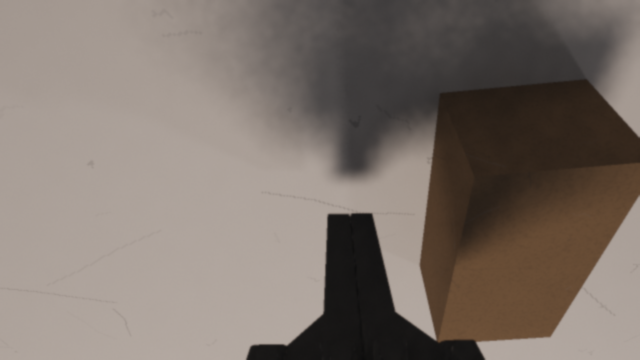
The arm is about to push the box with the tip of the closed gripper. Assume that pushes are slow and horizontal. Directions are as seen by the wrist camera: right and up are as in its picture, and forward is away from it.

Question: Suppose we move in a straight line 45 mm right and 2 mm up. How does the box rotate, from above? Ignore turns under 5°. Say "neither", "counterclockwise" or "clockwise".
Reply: clockwise
